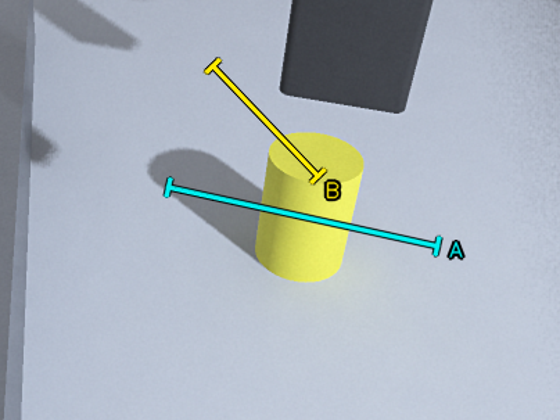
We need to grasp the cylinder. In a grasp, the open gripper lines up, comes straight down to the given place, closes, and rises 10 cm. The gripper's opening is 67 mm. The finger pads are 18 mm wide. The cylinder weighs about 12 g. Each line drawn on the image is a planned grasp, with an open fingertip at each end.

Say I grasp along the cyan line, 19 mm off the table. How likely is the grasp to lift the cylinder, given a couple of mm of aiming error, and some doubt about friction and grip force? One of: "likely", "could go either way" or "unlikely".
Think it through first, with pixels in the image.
Open fingertips: (168, 187) and (437, 246)
Way in: clear.
The fingers overlap it by 12 mm from their tips.
Width at the pads: 22 mm
Once gripped, the pads press on it about 5° from head-on.
Weight: about 12 g
Center of mass: (306, 206), 7 mm horizontally from the middle of where it's gripped
The pads can hold that.
Answer: likely
